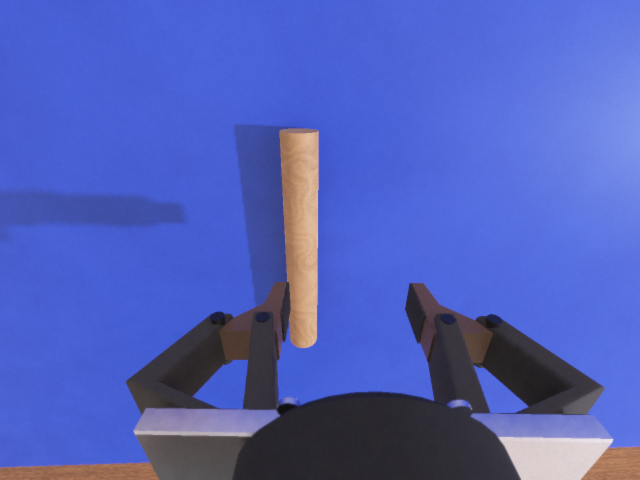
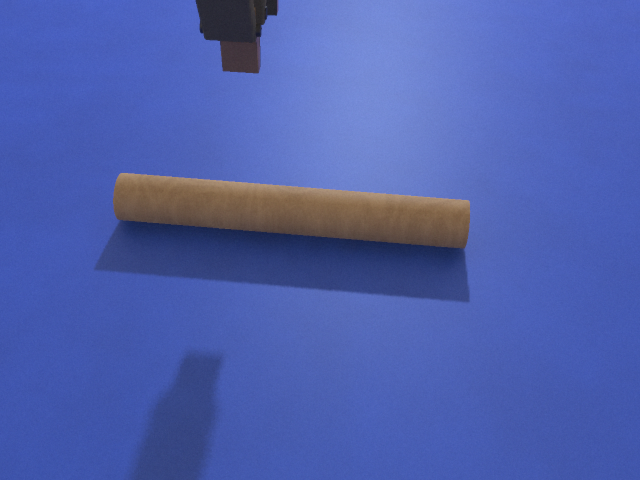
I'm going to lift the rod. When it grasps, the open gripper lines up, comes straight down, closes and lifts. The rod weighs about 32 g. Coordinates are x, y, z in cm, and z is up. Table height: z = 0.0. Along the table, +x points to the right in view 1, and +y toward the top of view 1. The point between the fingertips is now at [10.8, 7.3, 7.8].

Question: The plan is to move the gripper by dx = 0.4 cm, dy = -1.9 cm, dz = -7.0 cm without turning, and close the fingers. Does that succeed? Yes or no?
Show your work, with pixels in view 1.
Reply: Open fingertips: [309, 251] and [382, 252]
Their height above the table: 0.8 cm
Way in: a finger hits the rod at [300, 252].
Answer: No

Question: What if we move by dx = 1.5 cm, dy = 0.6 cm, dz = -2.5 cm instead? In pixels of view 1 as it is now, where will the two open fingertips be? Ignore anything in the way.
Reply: [324, 254] and [425, 254]

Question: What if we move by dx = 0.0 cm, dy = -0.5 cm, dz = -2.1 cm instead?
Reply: [294, 276] and [393, 277]

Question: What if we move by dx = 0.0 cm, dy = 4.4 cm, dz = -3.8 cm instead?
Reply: [294, 167] and [399, 168]

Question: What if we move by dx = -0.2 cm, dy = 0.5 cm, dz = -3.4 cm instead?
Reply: [292, 246] and [387, 246]

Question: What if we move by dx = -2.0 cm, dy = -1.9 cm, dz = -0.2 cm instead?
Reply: [248, 323] and [355, 324]

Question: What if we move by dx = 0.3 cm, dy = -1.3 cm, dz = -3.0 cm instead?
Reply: [302, 278] and [394, 279]

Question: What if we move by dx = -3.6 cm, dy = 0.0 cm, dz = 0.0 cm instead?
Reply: [204, 294] and [320, 295]

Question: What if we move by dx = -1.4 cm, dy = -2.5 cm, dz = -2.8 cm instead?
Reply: [272, 298] and [362, 299]
